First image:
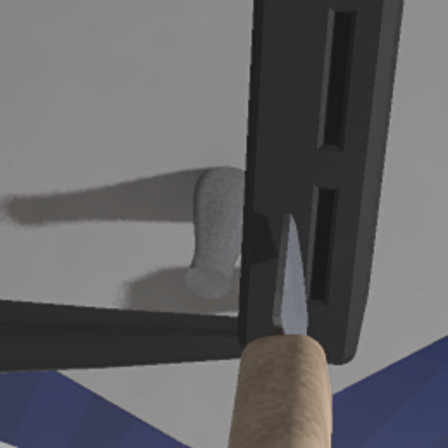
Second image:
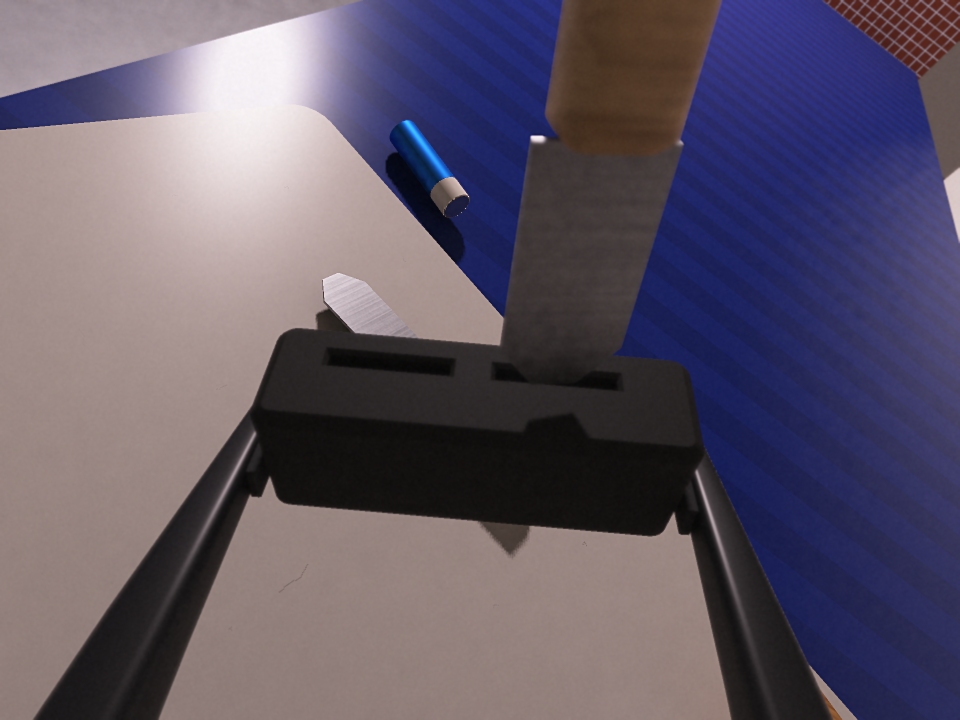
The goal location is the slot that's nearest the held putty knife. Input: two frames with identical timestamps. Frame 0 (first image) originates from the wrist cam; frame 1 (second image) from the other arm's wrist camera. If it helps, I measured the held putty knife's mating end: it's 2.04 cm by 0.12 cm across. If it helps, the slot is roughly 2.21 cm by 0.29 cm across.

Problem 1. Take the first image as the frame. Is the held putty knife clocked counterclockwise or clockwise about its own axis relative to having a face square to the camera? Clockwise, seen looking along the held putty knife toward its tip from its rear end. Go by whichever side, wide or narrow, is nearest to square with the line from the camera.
Counterclockwise
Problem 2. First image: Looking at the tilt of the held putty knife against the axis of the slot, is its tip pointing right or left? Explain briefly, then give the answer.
Tip at x=297, y=246
50 mm back along its center line: x=285, y=400
If it were straight, that would be at x=248, y=387
The difference has a component of 38.8 px right
At about 6.84 px/mm, that's 38.8 / 6.84 = 5.7 mm
Its rear end leans asin(5.7 / 50) = 7° that way, so its tip points left
Final answer: Left
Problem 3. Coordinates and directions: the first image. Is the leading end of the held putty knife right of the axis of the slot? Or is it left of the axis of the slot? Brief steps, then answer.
Tip at x=297, y=246, slot at x=320, y=248
Gap along the axis ≈ 2.9 mm
Pushed straight in, it lands at x=299, y=239
Its miss has a component of 22.5 px left
Scale that way ≈ 5.46 px/mm
Offset = 22.5 / 5.46 = 4.1 mm
Final answer: Left
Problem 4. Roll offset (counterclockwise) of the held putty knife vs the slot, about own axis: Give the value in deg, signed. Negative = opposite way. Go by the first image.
12
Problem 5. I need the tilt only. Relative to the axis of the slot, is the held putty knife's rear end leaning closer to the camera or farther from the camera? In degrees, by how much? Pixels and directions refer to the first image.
0°
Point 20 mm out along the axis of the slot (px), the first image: x=305, y=296
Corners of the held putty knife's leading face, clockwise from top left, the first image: x=292, y=226, x=296, y=226, x=302, y=265, x=299, y=265
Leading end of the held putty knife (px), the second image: x=553, y=382
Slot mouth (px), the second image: x=556, y=376
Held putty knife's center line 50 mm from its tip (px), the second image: x=620, y=87
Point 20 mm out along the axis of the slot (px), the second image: x=574, y=293
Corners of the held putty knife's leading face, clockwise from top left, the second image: x=530, y=382, x=574, y=380, x=575, y=382, x=531, y=384
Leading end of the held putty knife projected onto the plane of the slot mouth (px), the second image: x=550, y=393
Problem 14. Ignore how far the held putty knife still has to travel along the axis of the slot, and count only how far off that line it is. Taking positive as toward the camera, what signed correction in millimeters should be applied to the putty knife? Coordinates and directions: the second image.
-4.1 mm
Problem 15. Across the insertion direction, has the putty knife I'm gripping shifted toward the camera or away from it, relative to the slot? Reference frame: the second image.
It has shifted toward the camera.
